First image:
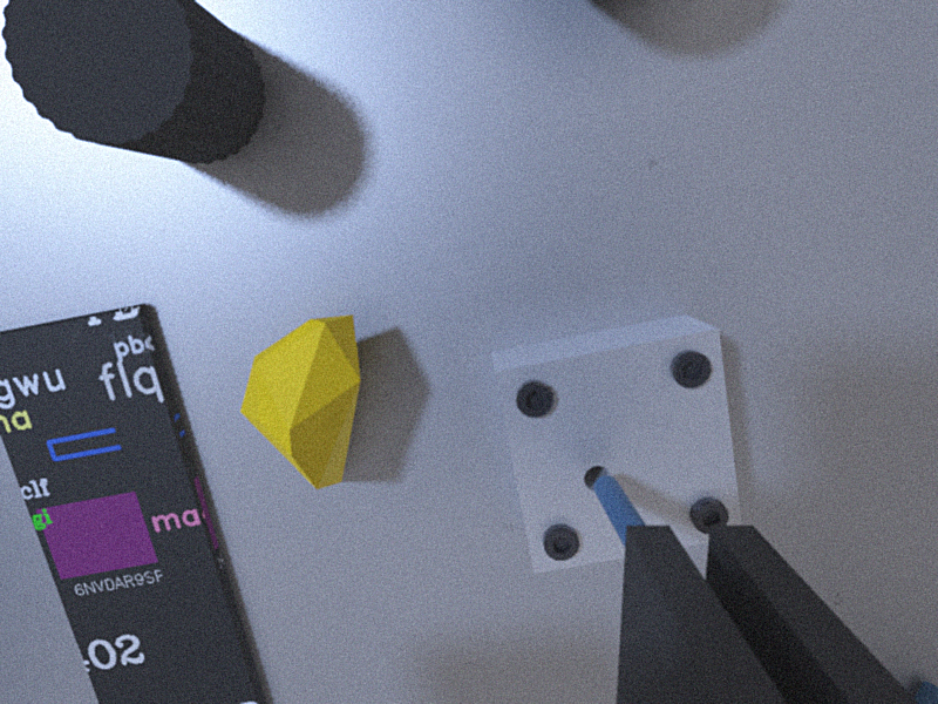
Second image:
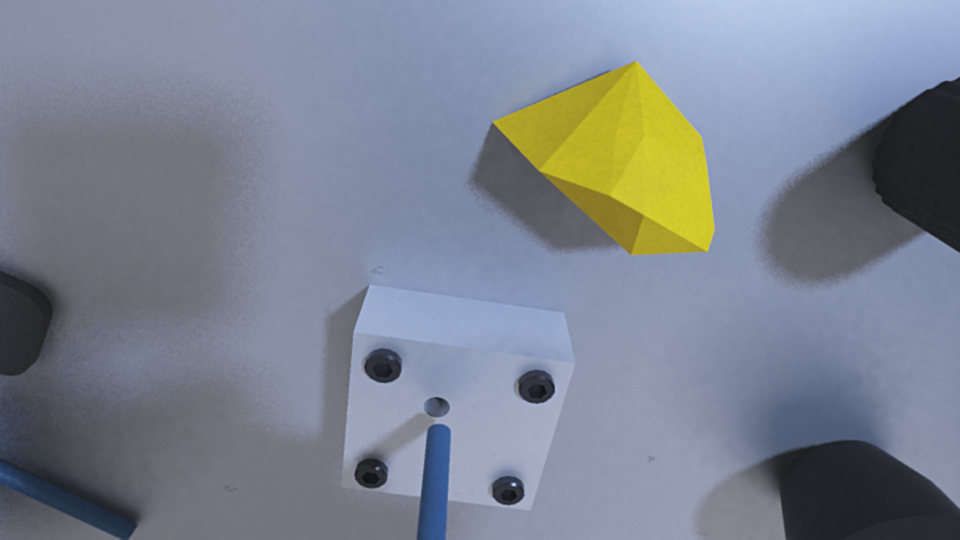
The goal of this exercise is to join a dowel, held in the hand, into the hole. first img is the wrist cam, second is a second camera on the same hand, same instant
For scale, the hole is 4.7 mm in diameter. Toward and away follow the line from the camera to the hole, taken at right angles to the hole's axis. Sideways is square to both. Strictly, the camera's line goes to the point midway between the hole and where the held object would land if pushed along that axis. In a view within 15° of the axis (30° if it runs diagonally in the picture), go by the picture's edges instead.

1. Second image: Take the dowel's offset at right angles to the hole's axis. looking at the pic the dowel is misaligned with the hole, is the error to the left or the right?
to the right
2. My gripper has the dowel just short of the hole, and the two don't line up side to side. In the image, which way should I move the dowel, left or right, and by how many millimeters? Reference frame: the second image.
Left, 1 mm
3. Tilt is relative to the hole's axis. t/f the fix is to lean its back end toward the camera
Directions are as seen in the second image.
true
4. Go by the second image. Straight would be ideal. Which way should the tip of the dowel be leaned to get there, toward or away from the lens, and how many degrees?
Away from the lens, 2°
